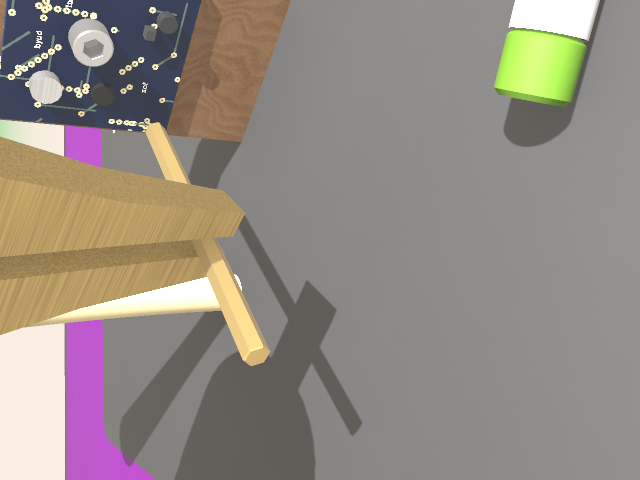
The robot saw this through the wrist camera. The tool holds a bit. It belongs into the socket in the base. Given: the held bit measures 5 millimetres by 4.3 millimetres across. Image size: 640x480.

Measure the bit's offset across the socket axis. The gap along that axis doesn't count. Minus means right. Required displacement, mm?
6.0 mm

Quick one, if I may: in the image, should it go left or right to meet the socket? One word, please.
left

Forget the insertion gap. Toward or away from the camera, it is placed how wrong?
Too far away from the camera

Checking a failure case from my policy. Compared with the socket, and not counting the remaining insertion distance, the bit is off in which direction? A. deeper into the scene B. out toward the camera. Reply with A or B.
A

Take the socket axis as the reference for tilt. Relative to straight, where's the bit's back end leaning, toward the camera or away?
It's leaning toward the camera.

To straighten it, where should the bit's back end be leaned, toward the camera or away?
It should be leaned away from the camera.

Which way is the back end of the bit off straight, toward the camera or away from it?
Toward the camera, by 5°.

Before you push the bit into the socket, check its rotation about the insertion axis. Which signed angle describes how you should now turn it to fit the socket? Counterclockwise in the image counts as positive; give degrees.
+10°
